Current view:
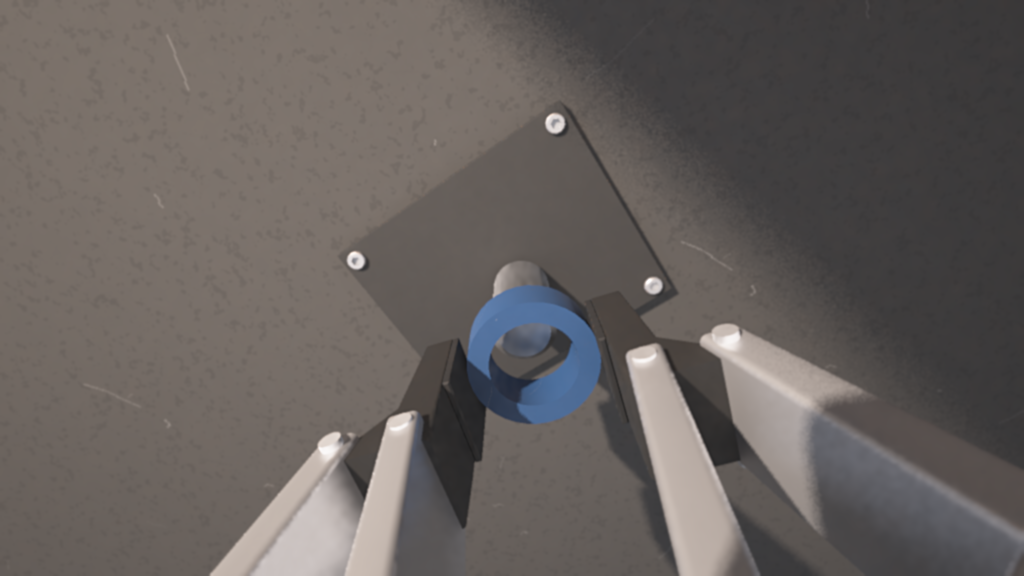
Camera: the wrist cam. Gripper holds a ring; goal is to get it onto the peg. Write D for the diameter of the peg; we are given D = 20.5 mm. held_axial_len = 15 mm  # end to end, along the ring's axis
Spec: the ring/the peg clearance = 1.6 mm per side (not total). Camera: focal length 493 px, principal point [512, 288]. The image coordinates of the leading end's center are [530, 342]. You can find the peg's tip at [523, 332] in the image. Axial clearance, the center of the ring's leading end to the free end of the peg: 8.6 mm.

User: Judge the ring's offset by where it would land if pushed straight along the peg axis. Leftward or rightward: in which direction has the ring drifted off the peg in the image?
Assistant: Rightward

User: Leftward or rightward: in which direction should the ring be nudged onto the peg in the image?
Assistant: Leftward

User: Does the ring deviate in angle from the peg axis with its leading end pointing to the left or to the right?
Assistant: Left

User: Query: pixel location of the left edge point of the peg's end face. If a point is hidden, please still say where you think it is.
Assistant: [496, 334]

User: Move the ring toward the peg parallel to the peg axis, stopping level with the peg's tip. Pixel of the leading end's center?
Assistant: [529, 329]

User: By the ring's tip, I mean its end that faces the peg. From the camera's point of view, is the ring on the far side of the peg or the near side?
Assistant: The near side

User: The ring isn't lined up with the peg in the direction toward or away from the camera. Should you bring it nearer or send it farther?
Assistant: Farther

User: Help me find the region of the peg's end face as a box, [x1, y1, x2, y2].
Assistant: [496, 307, 550, 356]

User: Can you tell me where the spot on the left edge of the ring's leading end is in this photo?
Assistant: [470, 347]

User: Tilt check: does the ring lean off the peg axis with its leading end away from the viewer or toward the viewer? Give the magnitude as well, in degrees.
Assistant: 3° away

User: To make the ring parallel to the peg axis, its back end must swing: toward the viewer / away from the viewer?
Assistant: Away

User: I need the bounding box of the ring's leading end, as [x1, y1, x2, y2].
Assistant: [469, 284, 590, 396]

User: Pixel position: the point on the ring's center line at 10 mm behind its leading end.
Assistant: [532, 357]

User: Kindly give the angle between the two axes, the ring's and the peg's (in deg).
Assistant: 3
